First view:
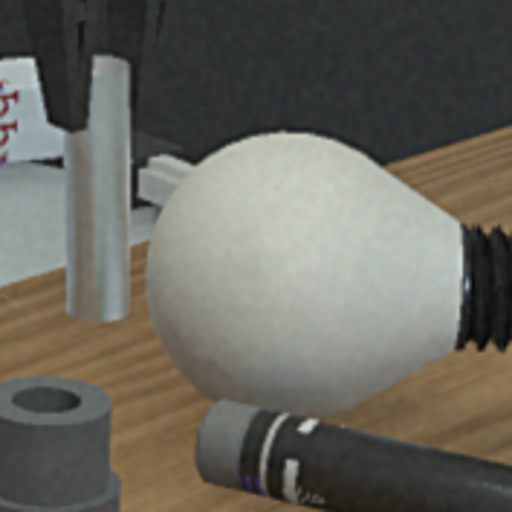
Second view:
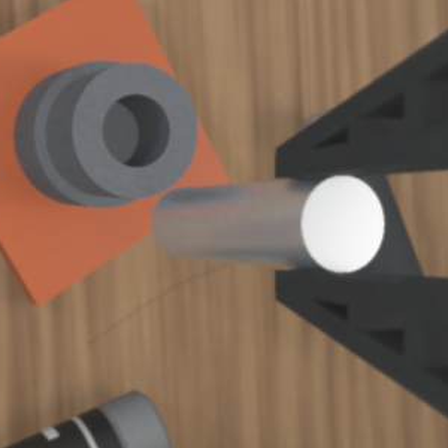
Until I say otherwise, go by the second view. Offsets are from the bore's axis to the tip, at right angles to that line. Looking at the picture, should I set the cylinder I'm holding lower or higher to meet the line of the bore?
higher
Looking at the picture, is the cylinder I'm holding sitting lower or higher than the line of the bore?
lower
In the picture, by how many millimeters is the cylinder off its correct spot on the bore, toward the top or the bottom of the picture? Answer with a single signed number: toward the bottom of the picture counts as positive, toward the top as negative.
+14.7 mm
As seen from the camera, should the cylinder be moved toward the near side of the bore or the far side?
near
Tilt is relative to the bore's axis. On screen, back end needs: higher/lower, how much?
Lower, 2°
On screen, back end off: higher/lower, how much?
Higher, 2°
